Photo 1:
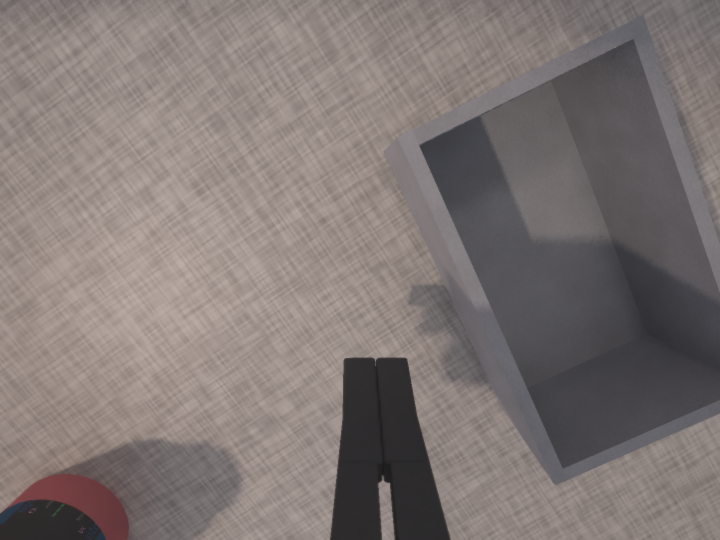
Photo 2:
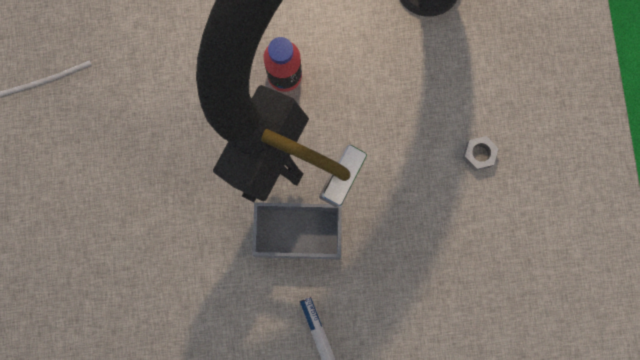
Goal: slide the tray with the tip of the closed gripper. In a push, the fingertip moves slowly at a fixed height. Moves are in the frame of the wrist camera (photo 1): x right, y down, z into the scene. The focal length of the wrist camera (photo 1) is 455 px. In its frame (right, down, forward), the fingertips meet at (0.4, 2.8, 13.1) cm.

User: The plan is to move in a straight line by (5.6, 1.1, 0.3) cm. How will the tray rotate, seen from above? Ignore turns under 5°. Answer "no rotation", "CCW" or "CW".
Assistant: CCW
